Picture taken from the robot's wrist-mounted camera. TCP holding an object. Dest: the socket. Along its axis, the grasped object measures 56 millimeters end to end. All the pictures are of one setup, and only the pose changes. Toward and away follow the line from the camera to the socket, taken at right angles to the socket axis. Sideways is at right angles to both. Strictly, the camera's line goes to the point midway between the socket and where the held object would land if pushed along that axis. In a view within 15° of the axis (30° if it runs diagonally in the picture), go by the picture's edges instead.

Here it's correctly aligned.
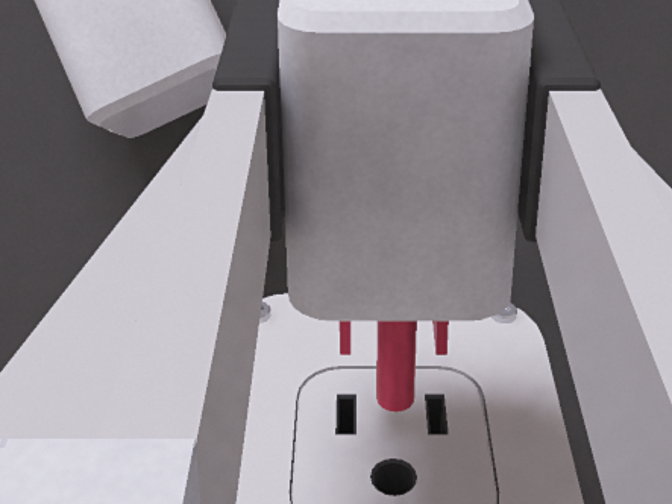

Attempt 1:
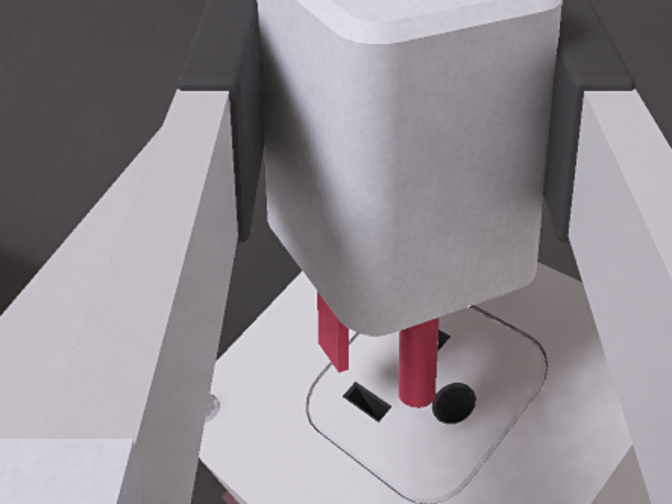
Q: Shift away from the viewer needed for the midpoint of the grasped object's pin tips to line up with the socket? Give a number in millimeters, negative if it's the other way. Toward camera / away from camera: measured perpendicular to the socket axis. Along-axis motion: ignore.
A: 1.2
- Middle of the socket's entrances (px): (422, 382)
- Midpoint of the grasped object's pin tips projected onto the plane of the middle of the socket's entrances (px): (412, 398)
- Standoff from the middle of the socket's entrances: 7.2 mm

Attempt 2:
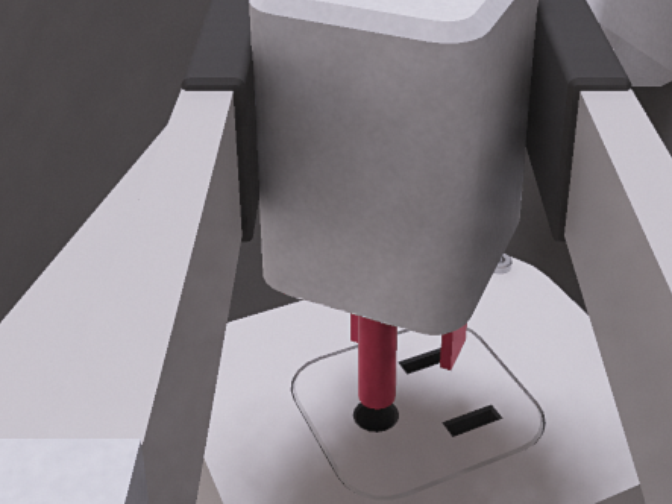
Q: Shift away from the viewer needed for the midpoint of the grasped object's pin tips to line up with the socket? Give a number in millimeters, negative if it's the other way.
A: 1.4
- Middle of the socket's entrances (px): (415, 400)
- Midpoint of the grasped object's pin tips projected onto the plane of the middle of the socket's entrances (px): (393, 407)
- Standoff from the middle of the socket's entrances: 6.9 mm

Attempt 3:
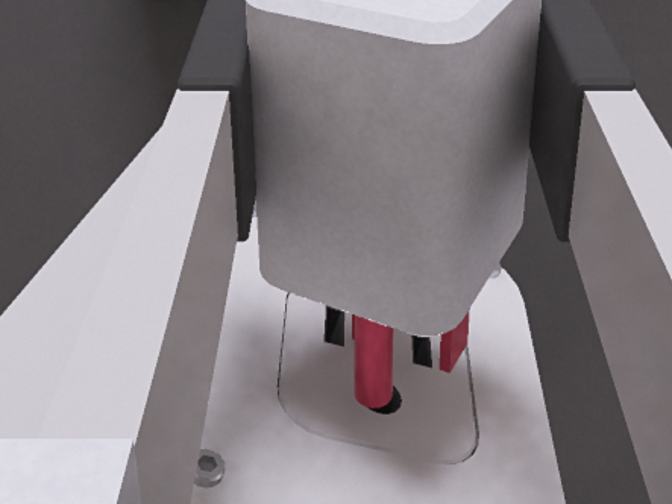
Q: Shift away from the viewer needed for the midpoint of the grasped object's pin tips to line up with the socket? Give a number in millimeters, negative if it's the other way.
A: 3.0
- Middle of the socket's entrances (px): (378, 362)
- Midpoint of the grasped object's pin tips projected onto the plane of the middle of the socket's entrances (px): (386, 383)
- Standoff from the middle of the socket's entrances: 2.9 mm

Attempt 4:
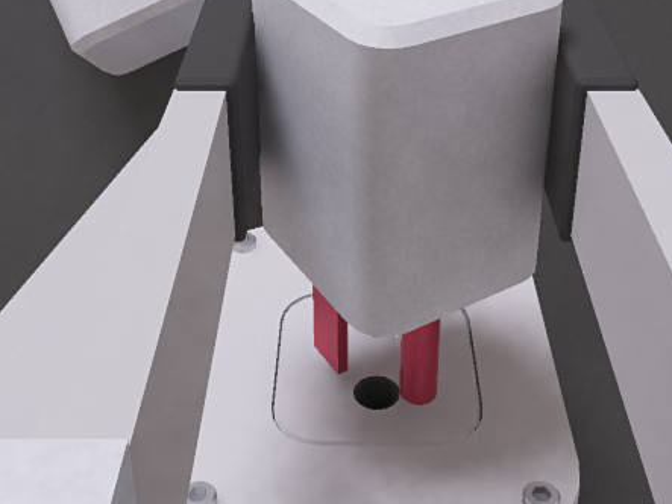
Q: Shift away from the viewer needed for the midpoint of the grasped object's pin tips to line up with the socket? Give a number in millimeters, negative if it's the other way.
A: 3.8
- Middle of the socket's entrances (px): (376, 360)
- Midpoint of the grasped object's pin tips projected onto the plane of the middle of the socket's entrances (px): (392, 381)
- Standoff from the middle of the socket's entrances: 2.7 mm

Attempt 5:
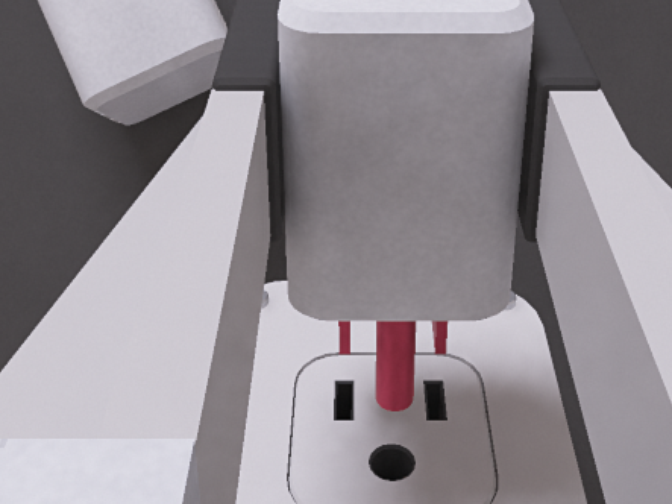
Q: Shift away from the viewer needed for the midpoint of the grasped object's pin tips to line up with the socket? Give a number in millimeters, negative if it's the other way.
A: 0.0
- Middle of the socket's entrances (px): (390, 427)
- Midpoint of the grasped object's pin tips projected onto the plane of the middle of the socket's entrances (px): (391, 427)
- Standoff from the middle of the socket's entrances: 10.7 mm

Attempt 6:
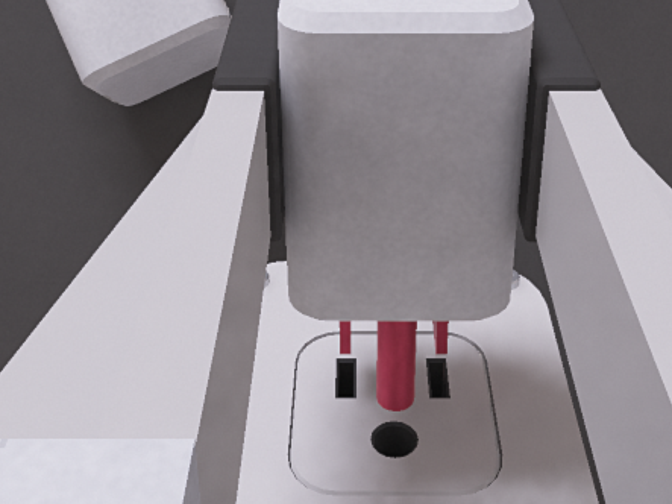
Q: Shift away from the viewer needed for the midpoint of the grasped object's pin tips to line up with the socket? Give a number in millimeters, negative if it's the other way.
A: 0.0
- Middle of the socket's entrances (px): (393, 405)
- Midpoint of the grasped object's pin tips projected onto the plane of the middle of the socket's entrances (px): (393, 405)
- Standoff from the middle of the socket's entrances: 6.7 mm

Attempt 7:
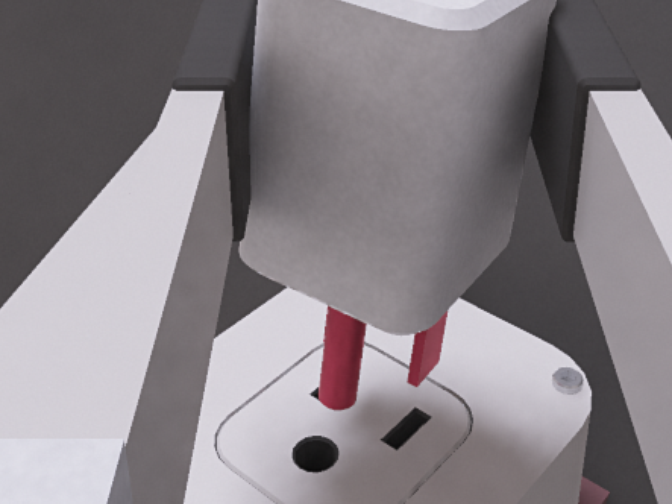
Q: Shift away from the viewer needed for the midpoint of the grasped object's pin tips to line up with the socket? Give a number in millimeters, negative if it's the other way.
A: 0.9
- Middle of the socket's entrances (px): (345, 427)
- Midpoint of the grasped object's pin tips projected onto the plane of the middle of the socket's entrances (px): (360, 432)
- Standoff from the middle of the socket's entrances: 10.0 mm
